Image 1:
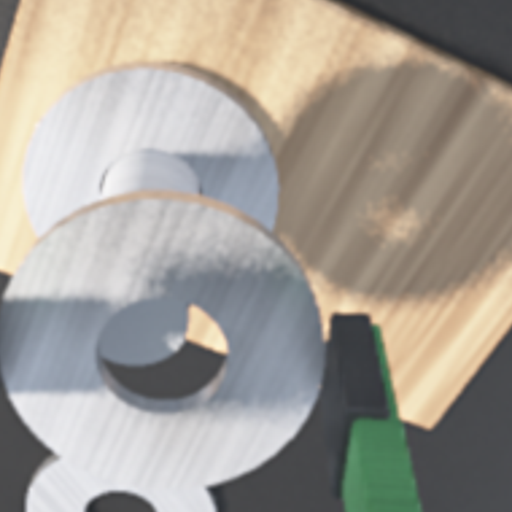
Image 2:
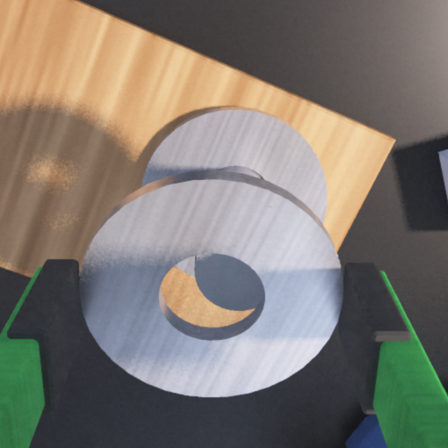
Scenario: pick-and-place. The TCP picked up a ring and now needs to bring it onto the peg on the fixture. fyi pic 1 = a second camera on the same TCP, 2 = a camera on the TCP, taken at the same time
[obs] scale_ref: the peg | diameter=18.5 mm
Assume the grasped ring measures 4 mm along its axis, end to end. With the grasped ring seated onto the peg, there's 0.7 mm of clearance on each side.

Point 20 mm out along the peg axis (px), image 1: (119, 396)
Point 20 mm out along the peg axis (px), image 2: (243, 321)
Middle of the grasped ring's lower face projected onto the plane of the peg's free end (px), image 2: (212, 270)
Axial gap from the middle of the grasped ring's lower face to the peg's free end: 6.9 mm
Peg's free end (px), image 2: (239, 270)
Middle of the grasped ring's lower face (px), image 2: (212, 286)
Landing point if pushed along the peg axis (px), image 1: (165, 320)
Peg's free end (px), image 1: (131, 318)
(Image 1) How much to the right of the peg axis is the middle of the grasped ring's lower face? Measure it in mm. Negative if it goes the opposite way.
+5.4
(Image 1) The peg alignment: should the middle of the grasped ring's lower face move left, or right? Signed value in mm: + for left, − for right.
+5.4
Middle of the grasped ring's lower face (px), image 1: (163, 345)
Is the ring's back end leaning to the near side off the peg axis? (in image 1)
Yes
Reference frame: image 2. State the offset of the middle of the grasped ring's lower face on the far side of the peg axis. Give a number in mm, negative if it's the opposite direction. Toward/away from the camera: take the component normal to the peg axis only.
-0.3
